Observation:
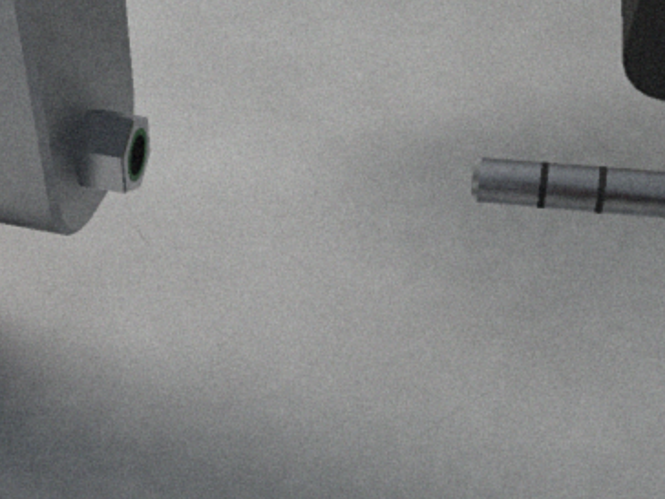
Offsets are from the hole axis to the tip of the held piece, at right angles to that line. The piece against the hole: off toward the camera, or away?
toward the camera
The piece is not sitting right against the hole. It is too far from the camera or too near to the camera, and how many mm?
Too near to the camera, by 21.6 mm.
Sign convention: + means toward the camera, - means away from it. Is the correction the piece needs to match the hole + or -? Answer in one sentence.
The correction is -.
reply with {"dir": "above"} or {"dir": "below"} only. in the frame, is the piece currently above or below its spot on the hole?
{"dir": "above"}
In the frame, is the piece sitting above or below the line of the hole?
Above
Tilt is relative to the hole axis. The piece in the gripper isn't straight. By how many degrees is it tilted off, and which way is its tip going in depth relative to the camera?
4°, tip away from the camera
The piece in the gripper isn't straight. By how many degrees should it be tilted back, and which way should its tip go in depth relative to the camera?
4°, tip toward the camera
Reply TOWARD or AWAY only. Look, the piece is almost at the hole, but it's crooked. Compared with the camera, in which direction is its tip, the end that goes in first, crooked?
AWAY
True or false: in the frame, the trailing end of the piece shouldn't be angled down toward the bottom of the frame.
False
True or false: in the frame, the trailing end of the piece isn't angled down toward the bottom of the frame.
True
